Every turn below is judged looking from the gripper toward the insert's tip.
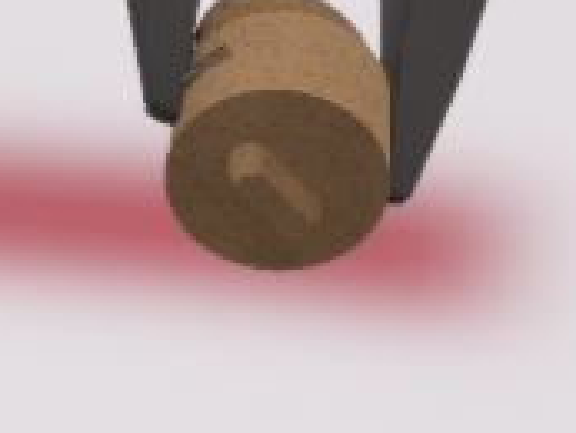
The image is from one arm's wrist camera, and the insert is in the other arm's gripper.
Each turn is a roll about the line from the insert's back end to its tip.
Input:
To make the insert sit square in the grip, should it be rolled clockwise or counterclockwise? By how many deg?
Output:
clockwise, 24°
